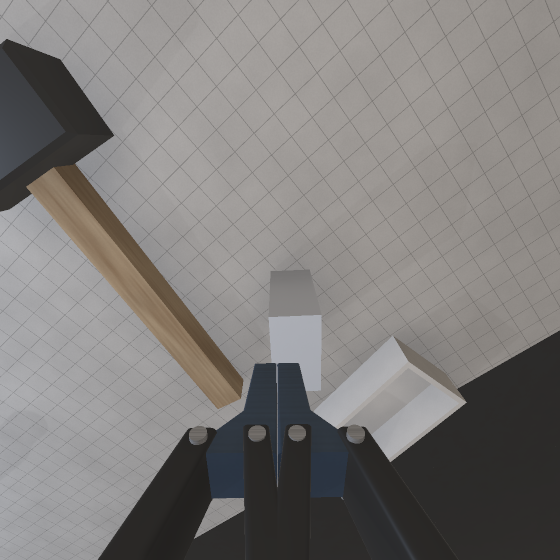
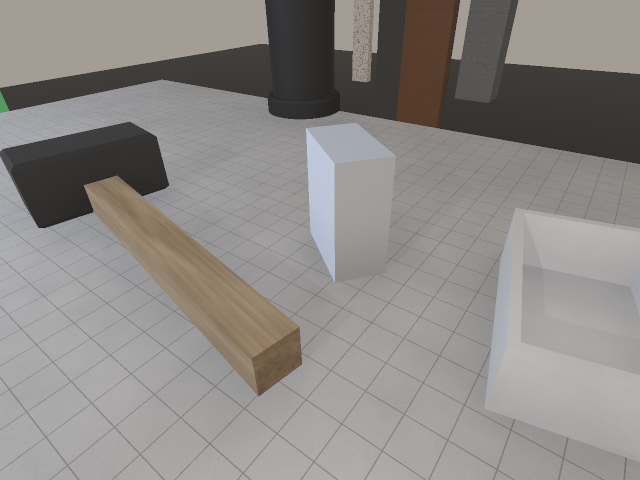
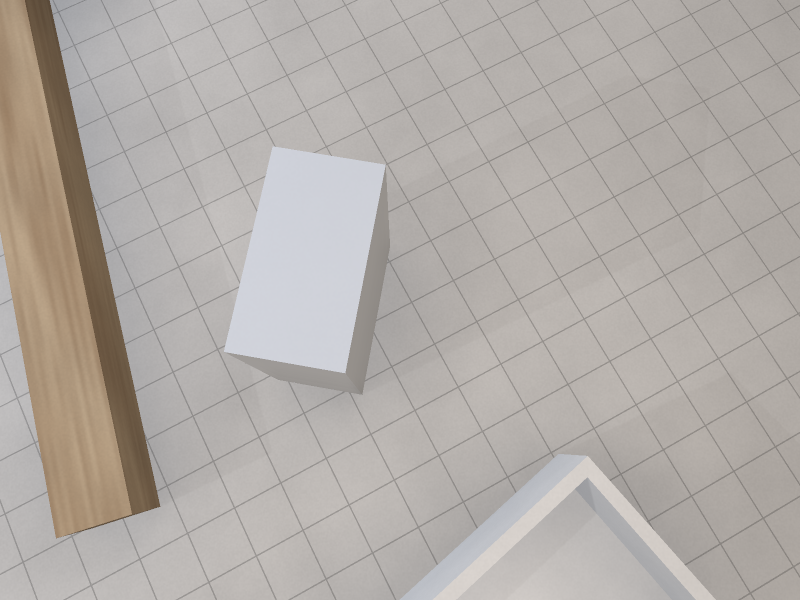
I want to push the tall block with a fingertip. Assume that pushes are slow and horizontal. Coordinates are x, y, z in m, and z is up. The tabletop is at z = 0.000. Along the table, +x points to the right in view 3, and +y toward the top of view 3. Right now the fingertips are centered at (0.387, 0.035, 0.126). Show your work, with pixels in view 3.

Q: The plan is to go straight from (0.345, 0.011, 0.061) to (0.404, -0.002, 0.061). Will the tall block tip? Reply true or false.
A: Center of mass: (323, 288)
Path: (132, 223) to (364, 273)
The push is 0.061 m up, and the edge of the base is 0.014 m past the center of mass.
Tipping takes table friction over about 0.2, and most tables have more.
Answer: true
